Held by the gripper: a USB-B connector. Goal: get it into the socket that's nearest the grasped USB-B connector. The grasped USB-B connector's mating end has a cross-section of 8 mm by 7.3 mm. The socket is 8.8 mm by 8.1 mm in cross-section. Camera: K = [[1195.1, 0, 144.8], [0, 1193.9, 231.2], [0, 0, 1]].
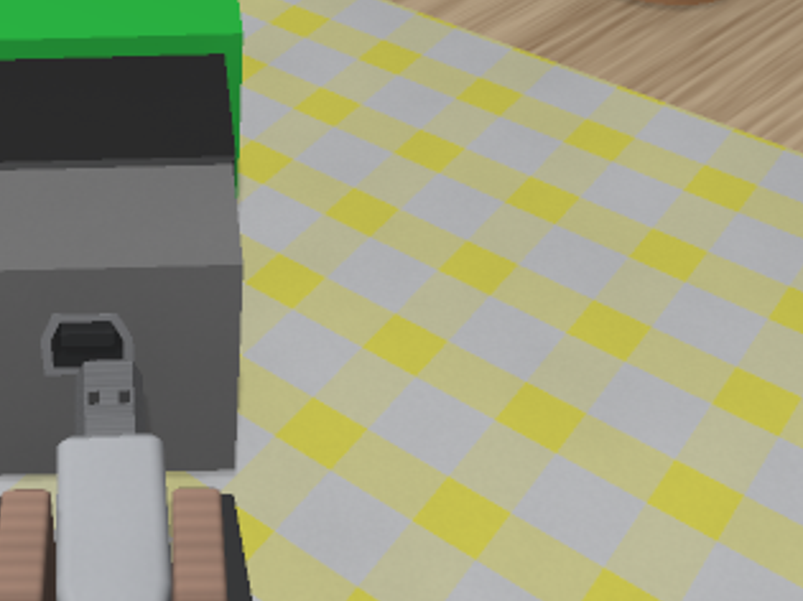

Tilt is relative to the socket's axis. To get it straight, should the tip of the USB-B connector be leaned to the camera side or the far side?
Lean it 3° to the far side.
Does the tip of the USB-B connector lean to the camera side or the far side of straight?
It leans to the camera side, by 3°.
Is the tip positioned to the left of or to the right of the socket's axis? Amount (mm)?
2.7 mm right
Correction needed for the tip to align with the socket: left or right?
left
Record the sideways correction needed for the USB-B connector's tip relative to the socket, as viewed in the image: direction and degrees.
Right, 2°
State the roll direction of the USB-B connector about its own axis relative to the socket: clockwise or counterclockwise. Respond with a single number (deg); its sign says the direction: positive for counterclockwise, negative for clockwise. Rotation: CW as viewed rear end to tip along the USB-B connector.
-1
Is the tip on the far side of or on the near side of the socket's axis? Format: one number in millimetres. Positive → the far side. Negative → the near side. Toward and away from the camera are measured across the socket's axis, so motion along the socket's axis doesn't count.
1.8
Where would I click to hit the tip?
(109, 378)
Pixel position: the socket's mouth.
(87, 344)
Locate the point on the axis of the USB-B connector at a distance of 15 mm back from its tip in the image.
(111, 484)
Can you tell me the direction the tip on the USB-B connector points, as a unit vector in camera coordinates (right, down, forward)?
[-0.04, -0.70, 0.72]
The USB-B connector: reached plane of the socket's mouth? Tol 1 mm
no
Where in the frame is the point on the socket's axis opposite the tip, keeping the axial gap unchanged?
(86, 367)
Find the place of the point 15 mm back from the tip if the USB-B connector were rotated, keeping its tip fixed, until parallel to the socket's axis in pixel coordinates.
(107, 480)
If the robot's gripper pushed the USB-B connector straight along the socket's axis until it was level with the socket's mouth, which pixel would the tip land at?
(109, 355)
